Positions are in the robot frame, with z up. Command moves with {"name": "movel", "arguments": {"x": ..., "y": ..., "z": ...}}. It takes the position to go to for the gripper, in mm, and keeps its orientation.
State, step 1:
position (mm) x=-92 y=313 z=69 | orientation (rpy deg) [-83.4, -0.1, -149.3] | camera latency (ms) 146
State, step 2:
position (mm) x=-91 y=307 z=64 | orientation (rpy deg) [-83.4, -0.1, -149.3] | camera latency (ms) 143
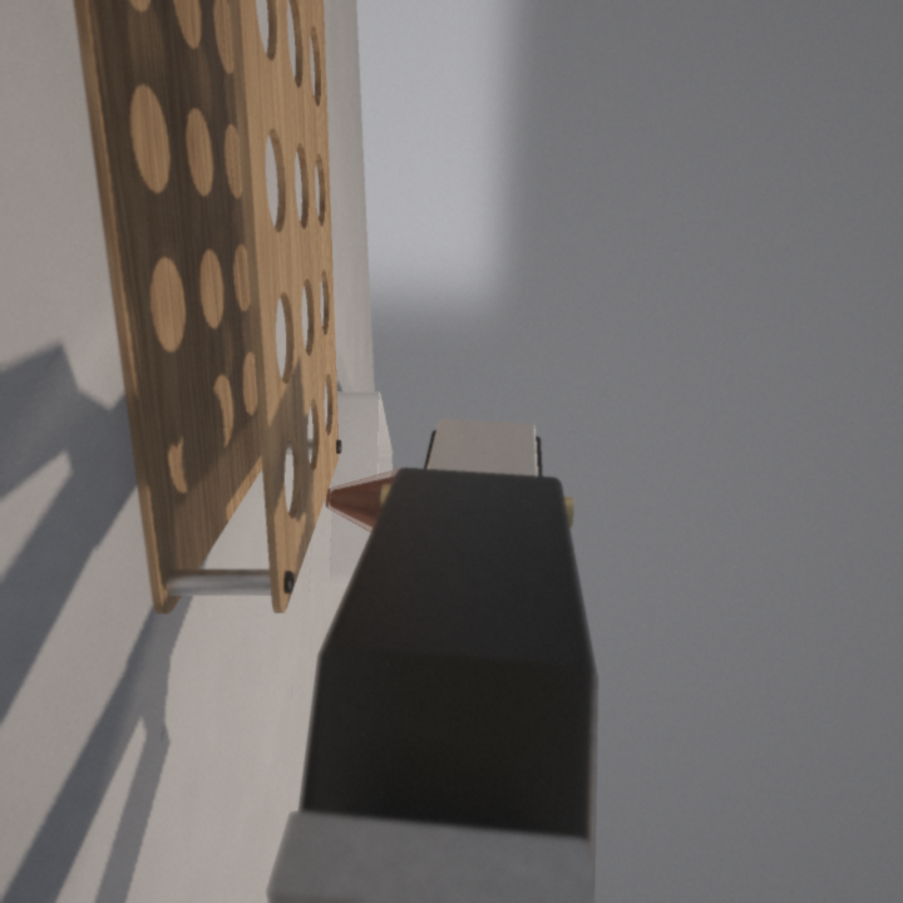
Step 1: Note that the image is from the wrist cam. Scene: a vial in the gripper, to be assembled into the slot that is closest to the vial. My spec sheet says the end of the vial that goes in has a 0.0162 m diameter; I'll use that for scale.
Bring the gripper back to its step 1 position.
{"name": "movel", "arguments": {"x": -92, "y": 313, "z": 69}}
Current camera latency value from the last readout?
143 ms
